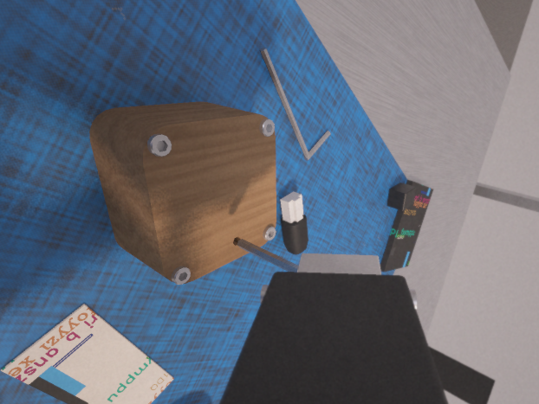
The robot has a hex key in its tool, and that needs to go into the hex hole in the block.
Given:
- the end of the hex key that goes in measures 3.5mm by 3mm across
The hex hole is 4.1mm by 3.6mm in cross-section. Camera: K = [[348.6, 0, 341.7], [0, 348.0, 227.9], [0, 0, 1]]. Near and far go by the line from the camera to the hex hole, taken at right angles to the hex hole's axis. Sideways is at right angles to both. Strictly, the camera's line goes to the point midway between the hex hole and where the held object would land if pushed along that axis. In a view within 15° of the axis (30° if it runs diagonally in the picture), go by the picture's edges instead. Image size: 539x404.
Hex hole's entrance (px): (237, 241)
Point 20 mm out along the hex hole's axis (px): (271, 258)

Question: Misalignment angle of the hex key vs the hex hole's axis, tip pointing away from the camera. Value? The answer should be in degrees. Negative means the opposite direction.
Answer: 1

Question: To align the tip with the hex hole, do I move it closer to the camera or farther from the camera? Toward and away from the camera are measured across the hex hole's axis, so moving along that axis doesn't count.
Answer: Farther

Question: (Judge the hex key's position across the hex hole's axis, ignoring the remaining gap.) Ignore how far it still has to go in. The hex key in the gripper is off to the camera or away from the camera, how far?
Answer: To the camera, 11 mm.
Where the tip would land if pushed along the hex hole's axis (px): (219, 232)

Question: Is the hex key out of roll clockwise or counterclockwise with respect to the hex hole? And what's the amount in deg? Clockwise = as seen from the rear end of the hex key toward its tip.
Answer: Unclear from this view: somewhere between 11 degrees clockwise and 29 degrees counterclockwise. I'd look again from closer, or from another side.
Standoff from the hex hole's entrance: 12 mm
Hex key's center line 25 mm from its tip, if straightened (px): (289, 267)
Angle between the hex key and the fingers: 55 degrees
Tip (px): (240, 242)
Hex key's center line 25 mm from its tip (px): (289, 266)

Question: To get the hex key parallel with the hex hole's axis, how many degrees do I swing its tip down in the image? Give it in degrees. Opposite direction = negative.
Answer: -1

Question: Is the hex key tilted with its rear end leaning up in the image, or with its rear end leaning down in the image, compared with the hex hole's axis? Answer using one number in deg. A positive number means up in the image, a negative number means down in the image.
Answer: 1
